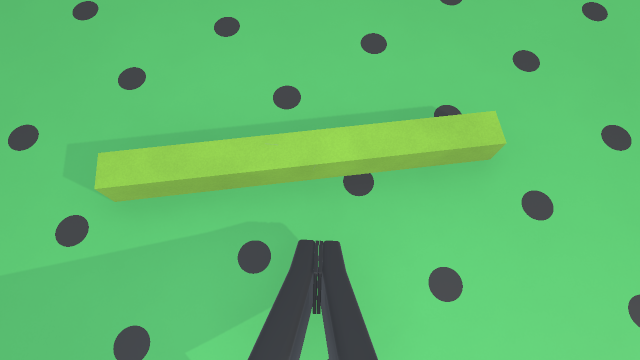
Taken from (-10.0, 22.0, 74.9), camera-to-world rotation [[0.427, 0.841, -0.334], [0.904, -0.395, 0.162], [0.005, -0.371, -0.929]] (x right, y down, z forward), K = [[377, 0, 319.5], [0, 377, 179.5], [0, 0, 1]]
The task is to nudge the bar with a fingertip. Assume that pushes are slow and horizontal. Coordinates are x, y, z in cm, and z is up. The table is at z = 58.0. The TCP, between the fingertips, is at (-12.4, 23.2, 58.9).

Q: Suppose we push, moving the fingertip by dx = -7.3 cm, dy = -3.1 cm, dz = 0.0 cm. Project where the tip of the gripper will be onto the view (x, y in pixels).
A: (192, 148)

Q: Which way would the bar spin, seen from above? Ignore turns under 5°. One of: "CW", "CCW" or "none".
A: CW
